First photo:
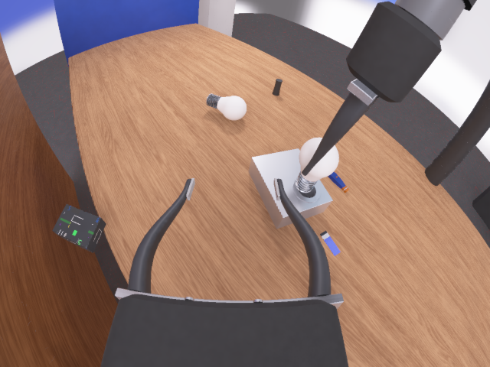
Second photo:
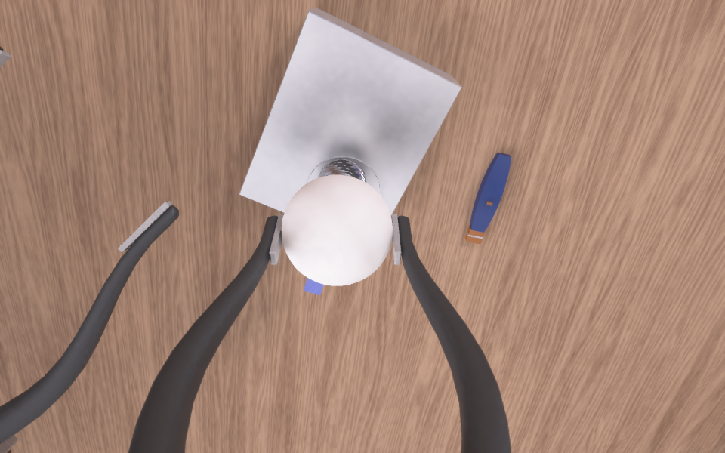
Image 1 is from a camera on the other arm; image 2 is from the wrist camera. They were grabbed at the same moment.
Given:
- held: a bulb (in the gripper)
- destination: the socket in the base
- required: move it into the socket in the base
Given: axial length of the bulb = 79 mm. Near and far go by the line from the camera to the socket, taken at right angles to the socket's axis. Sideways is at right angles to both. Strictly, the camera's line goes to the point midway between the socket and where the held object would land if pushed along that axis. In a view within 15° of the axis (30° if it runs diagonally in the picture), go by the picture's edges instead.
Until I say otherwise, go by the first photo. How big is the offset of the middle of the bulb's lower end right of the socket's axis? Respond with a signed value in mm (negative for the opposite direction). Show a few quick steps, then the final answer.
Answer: Leading end at (303,185), socket at (307,189)
Gap along the axis ≈ 2.2 mm
Pushed straight in, it lands at (303,186)
Its miss has a component of 5.2 px left
Scale that way ≈ 0.74 px/mm
Offset = 5.2 / 0.74 = 7.0 mm
So: -7.0

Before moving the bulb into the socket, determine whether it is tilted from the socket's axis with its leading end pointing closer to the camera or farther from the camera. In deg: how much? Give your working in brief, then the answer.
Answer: If it were straight, the bulb would be seen about 42° from end-on
It's seen about 42° from end-on
Its back end leans 42 - 42 = 0°
So: 0 deg
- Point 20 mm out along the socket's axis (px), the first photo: (312,180)
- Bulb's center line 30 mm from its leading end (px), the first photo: (311,171)
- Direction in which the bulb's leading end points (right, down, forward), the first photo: [-0.13, 0.59, 0.80]
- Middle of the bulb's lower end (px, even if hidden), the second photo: (342,181)
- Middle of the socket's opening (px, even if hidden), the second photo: (343,192)
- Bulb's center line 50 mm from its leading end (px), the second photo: (337,224)
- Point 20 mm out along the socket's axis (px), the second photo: (341,208)
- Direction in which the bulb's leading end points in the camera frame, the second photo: [0.00, -0.46, 0.89]
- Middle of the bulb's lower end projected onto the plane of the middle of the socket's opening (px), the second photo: (342,179)
